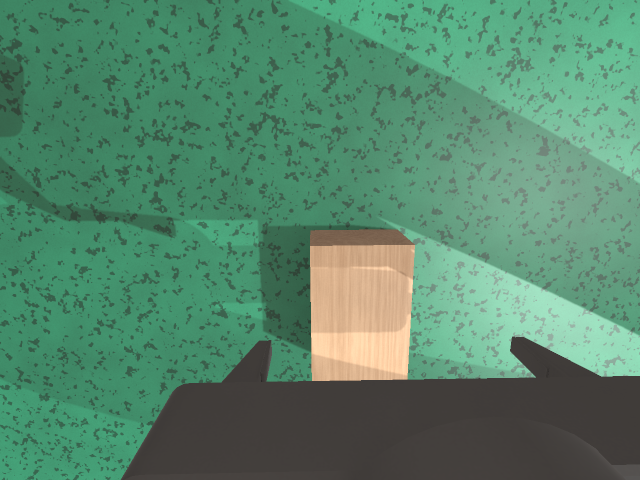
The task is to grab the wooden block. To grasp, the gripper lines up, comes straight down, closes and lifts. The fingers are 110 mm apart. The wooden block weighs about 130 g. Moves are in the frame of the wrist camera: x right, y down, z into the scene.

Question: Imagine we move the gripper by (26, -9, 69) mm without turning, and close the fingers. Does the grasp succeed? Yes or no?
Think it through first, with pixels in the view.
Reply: Open fingertips: (326, 301) and (494, 299)
Their height above the table: 12 mm
Way in: a finger hits the wooden block at (328, 326).
Answer: No
